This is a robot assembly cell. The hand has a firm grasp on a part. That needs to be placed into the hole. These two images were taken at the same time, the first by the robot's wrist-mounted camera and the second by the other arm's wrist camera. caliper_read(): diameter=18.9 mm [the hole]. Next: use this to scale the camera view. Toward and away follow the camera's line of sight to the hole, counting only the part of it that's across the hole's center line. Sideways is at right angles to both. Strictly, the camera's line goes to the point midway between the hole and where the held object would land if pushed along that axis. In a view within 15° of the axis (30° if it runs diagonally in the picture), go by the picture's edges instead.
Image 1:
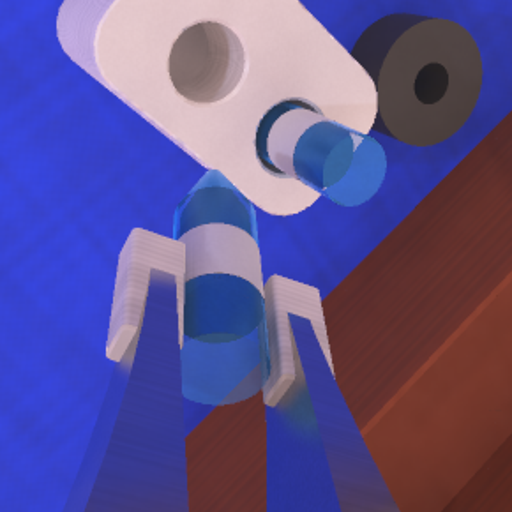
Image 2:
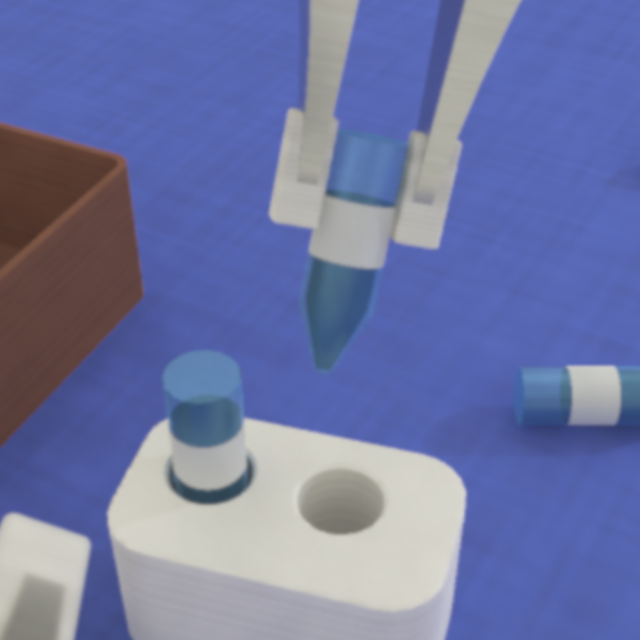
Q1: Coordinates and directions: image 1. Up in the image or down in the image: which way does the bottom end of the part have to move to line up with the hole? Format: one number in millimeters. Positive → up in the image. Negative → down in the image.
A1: 21
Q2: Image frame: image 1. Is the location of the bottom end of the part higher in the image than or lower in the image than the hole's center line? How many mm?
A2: Lower, 21 mm
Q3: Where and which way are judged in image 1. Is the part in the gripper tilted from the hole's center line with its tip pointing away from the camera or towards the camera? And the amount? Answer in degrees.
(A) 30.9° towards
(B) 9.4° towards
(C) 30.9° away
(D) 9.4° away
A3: D
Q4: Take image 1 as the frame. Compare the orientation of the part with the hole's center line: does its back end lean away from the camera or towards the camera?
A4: Towards
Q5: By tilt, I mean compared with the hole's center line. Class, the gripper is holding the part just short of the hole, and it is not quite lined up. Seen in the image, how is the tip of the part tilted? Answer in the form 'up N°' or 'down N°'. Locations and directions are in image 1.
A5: up 26.0°
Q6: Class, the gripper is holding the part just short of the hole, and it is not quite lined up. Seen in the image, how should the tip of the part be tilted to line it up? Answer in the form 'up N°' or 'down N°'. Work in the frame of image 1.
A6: down 26.0°
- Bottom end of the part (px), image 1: (213, 176)
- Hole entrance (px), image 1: (208, 63)
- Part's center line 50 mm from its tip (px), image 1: (218, 366)
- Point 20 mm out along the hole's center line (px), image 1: (246, 79)
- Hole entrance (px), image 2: (340, 498)
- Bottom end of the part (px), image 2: (322, 371)
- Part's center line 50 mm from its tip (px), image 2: (370, 140)
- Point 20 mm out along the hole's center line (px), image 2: (342, 432)
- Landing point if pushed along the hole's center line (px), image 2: (322, 427)
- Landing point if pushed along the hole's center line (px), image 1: (184, 155)
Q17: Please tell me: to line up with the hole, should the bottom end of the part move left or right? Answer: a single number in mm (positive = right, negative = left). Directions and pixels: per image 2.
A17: 4
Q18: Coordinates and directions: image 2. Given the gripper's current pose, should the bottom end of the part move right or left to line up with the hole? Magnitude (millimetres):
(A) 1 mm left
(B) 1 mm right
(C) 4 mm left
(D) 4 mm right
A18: D
